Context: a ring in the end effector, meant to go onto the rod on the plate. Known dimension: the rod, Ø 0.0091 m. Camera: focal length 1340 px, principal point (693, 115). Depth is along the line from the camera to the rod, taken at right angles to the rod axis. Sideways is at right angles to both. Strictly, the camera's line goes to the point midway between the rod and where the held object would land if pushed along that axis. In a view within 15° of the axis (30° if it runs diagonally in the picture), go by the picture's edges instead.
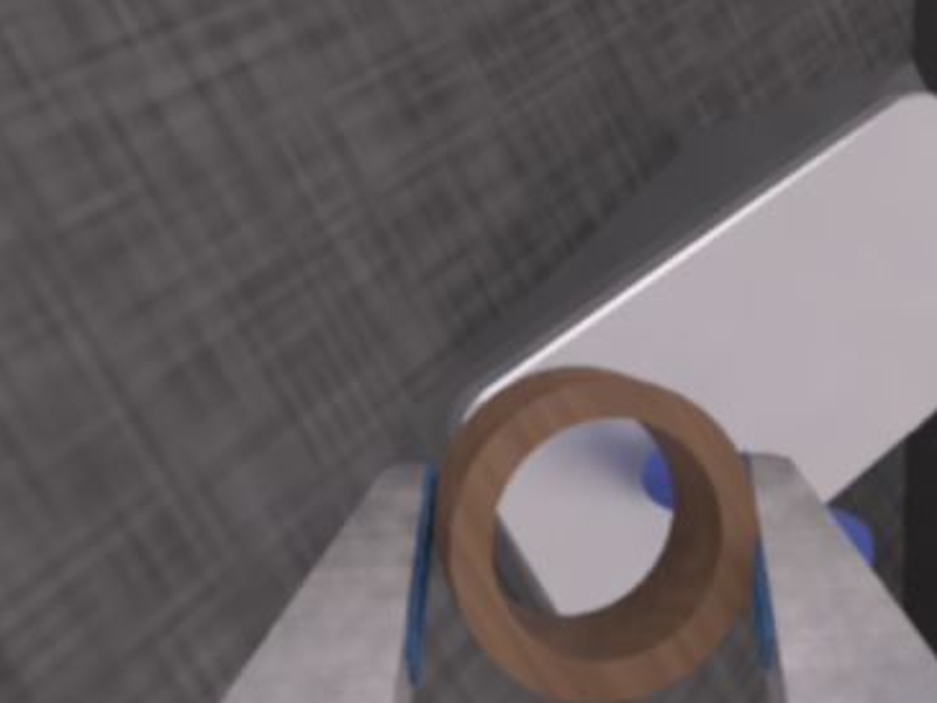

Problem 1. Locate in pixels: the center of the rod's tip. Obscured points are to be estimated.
(840, 554)

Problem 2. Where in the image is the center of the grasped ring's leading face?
(572, 506)

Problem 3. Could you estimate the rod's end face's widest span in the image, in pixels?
81

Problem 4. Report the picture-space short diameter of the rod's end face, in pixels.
65

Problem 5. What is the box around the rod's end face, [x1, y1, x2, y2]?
[806, 514, 872, 594]

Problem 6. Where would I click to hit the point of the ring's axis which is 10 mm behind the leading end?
(594, 525)

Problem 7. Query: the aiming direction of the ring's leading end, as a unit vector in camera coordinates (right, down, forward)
[-0.28, 0.11, 0.95]

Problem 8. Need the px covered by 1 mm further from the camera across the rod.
7.2

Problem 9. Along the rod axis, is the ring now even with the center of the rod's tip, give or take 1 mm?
No

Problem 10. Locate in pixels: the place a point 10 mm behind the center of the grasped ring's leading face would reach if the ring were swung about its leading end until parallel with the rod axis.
(612, 530)

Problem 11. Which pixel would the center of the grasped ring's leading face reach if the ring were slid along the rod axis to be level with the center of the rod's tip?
(544, 489)

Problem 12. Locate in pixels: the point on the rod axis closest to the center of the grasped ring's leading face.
(879, 572)

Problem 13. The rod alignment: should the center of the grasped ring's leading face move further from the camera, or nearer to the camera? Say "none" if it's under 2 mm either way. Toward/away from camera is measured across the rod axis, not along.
Further

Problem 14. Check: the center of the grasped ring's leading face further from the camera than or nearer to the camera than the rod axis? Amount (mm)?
37.0 mm nearer

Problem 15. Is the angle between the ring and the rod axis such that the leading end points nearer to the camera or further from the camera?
Further

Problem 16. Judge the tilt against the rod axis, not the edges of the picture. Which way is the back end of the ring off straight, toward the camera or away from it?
Toward the camera, by 10°.

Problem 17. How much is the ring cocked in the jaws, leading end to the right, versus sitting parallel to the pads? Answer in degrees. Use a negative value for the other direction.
-12
